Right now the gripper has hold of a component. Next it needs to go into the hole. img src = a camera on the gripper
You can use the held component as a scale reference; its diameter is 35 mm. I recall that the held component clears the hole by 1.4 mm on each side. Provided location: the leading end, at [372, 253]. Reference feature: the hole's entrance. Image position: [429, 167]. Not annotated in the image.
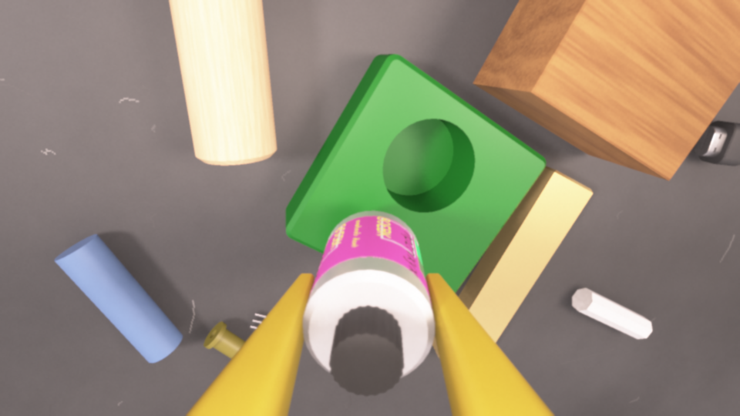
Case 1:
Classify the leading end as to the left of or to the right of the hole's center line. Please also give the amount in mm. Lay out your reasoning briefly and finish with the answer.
Leading end at [372, 253], hole at [429, 167]
Gap along the axis ≈ 11.5 mm
Pushed straight in, it lands at [366, 240]
Its miss has a component of 61.3 px to the left
Scale that way ≈ 2.45 px/mm
Offset = 61.3 / 2.45 = 25.0 mm
Answer: Left, 25.0 mm
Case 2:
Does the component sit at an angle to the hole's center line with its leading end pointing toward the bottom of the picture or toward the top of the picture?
Down
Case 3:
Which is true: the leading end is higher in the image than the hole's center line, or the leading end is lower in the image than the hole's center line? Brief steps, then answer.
Leading end at [372, 253], hole at [429, 167]
Gap along the axis ≈ 11.5 mm
Pushed straight in, it lands at [366, 240]
Its miss has a component of 69.0 px toward the bottom of the picture
Scale that way ≈ 2.37 px/mm
Offset = 69.0 / 2.37 = 29.1 mm
Answer: Lower
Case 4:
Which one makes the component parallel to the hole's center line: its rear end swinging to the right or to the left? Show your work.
Leading end at [372, 253]
50 mm back along its center line: [368, 330]
If it were straight, that would be at [409, 334]
The difference has a component of 40.7 px to the left
At about 3.69 px/mm, that's 40.7 / 3.69 = 11.0 mm
Its rear end leans asin(11.0 / 50) = 13° that way, so its leading end points to the right
Answer: Right
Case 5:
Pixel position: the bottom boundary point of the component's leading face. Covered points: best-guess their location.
[372, 289]
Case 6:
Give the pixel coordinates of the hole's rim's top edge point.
[432, 118]
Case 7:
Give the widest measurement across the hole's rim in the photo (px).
98 px
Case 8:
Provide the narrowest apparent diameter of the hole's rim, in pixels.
88 px
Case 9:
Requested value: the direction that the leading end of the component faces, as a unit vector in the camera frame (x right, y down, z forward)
[0.03, -0.31, 0.95]
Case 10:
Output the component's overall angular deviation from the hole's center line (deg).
13 degrees
